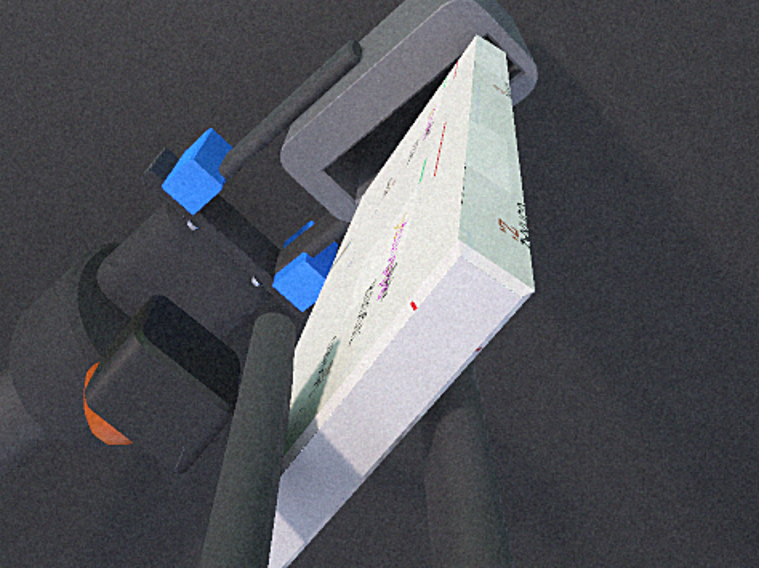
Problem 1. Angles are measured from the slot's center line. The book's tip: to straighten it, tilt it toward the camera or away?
Toward, by 7°.

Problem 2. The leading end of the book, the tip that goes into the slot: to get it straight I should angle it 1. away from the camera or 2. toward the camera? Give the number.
2

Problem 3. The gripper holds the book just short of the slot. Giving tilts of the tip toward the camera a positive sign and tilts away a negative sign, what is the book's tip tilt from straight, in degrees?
-7°

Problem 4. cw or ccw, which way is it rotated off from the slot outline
ccw

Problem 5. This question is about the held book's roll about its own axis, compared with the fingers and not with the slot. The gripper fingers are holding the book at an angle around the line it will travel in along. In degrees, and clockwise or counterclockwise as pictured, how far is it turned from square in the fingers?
27 degrees, clockwise

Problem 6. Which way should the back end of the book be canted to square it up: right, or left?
It should be canted right.

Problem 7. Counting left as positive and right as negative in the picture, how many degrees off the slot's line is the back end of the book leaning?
6°

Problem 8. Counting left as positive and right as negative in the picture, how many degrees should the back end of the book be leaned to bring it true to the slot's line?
-6°

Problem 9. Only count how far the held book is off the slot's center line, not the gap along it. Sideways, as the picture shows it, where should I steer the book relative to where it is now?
Further left

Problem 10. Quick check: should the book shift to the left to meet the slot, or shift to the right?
It should shift to the left.

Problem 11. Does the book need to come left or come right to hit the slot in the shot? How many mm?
Left, 4 mm
